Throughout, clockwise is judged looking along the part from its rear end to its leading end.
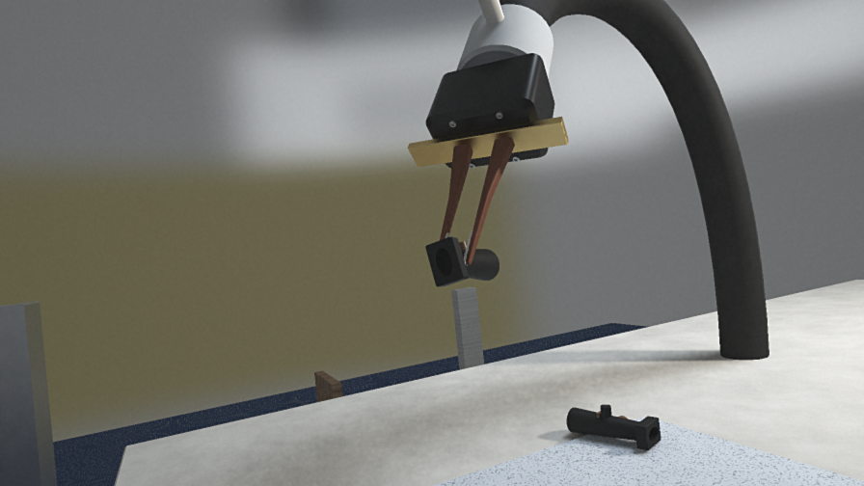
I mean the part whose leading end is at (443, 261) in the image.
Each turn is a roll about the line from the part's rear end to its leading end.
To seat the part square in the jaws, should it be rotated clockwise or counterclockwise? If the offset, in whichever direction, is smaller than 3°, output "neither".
counterclockwise
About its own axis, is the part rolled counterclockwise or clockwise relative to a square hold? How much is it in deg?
15° clockwise
